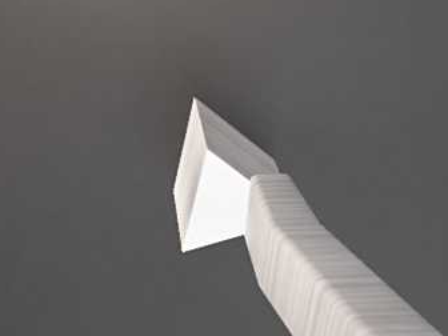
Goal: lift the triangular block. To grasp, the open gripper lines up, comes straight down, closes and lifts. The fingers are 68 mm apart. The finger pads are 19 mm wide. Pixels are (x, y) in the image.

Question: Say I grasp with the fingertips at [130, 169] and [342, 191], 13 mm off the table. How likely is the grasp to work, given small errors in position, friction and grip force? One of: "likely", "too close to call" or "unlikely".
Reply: likely
